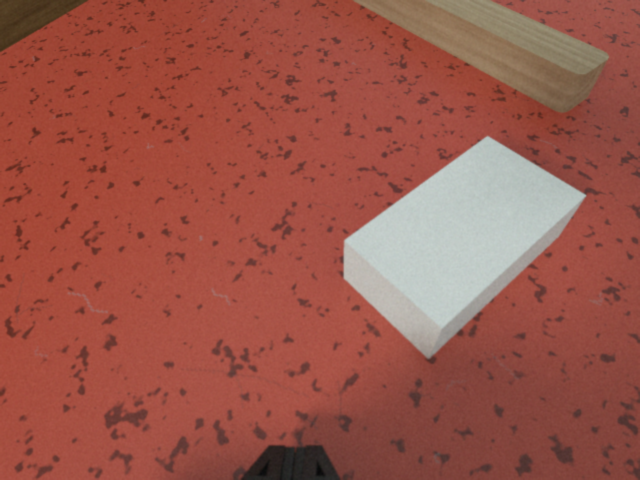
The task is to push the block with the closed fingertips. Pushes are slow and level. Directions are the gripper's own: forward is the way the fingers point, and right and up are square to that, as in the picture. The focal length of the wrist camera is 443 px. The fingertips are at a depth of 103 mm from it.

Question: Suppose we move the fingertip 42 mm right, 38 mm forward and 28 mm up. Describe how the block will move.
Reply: It slides, and turns counterclockwise by about 10° (seen from above).
